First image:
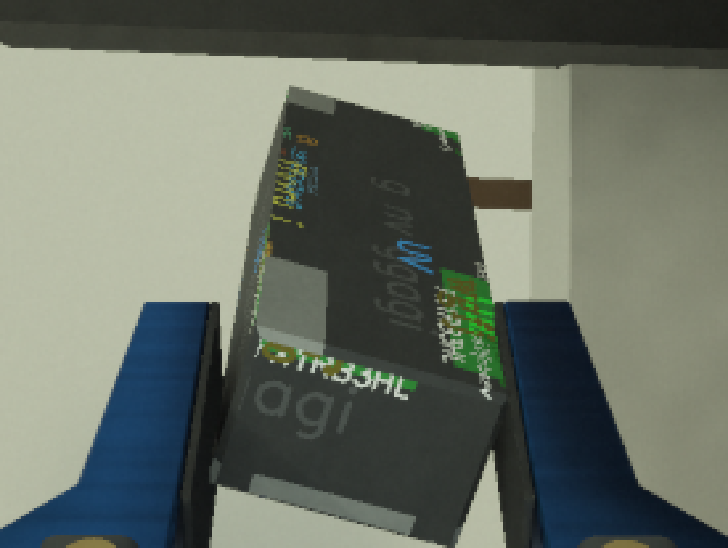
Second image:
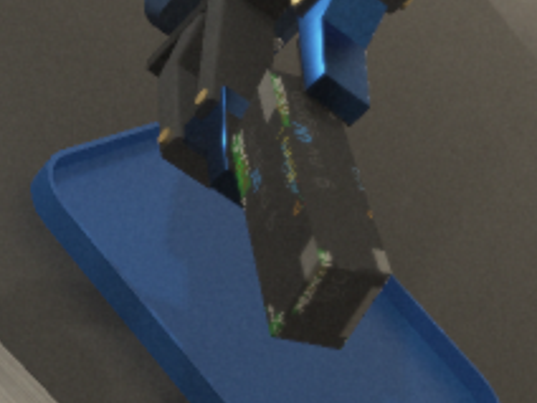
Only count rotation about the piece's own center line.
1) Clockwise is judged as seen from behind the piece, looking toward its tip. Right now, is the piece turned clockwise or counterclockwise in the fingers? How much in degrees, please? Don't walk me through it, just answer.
17° clockwise
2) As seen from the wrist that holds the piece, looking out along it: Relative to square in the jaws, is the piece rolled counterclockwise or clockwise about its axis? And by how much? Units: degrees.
17° clockwise
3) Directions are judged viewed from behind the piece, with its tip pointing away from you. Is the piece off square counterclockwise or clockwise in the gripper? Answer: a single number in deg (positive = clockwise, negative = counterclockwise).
+17
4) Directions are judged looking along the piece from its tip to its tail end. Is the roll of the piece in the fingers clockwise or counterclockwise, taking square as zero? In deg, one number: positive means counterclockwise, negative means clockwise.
+17
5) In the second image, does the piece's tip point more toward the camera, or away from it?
toward
